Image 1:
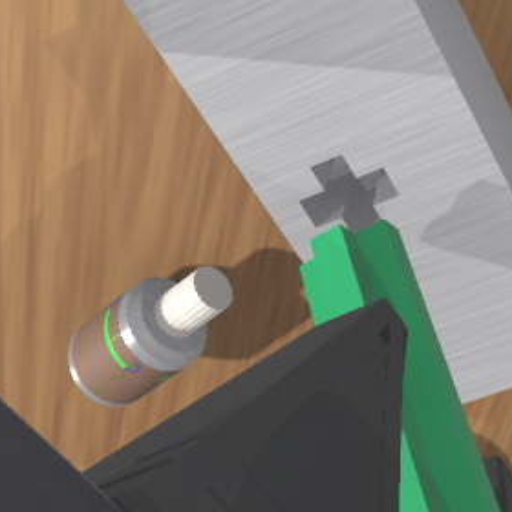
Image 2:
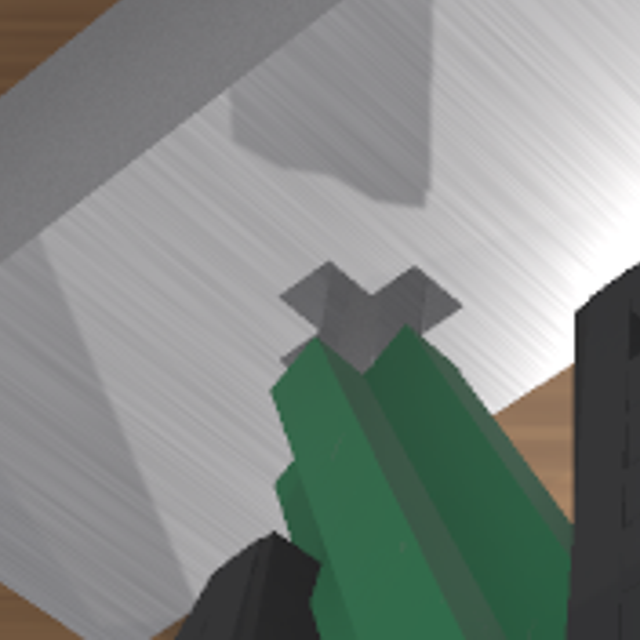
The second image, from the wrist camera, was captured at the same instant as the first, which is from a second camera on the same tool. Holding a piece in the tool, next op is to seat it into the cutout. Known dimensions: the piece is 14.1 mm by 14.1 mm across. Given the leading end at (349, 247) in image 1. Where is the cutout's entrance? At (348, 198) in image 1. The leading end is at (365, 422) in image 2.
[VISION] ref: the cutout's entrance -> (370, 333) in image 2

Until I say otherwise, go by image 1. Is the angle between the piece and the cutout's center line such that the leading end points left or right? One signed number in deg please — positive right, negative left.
-27.0
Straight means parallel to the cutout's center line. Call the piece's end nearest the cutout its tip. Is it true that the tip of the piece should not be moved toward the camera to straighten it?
Yes
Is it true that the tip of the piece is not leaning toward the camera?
No
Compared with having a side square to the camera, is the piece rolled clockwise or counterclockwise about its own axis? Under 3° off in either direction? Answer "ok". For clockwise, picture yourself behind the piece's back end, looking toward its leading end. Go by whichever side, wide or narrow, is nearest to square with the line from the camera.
Counterclockwise
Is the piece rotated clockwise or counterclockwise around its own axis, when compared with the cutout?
Counterclockwise
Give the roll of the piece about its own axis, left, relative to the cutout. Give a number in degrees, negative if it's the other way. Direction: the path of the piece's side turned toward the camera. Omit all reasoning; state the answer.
+2.7
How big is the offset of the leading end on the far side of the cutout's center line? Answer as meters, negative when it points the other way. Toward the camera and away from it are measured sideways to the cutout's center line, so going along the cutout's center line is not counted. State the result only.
+0.001
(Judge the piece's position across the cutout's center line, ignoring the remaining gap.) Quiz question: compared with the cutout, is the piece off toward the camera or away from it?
Away from it
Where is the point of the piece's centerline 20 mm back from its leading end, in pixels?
(390, 379)
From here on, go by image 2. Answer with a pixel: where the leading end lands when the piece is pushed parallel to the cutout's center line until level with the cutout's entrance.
(381, 315)
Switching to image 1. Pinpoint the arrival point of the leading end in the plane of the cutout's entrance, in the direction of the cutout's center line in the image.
(359, 205)
